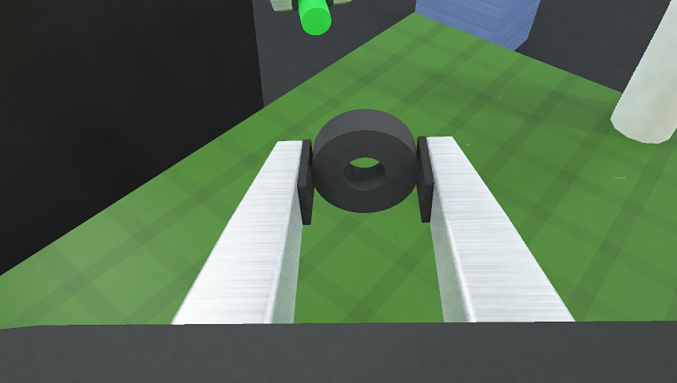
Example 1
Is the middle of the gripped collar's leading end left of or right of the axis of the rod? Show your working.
Leading end at (364, 151), rod at (316, 21)
Gap along the axis ≈ 66.0 mm
Pushed straight on, it lands at (326, 24)
Its miss has a component of 9.2 px right
Scale that way ≈ 2.8 px/mm
Offset = 9.2 / 2.8 = 3.3 mm
So: Right
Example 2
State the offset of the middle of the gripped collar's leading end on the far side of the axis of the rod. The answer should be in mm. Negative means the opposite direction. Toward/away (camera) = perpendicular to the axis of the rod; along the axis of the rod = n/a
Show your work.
Leading end at (364, 151), rod at (316, 21)
Gap along the axis ≈ 66.0 mm
Pushed straight on, it lands at (326, 24)
Its miss has a component of 5.2 px away from the camera
Scale that way ≈ 2.54 px/mm
Offset = 5.2 / 2.54 = 2.0 mm
So: 2.0
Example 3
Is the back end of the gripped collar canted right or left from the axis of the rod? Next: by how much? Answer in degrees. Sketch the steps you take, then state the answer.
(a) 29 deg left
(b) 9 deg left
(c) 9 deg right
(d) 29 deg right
Leading end at (364, 151)
10 mm back along its center line: (364, 175)
If it were straight, that would be at (372, 178)
The difference has a component of 6.3 px left
At about 3.91 px/mm, that's 6.3 / 3.91 = 1.6 mm
Its back end leans asin(1.6 / 10) = 9° that way, so its leading end points right
So: b
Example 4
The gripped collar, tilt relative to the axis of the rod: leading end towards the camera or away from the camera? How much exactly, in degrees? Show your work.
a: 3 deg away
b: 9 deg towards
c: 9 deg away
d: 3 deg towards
If it were straight, the gripped collar would be seen about 46° from end-on
It's seen about 37° from end-on
Its back end leans 46 - 37 = 9° towards the camera, so its leading end points away from the camera
So: c
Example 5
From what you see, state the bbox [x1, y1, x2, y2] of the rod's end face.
[301, 7, 331, 35]
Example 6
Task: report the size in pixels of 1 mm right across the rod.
2.8
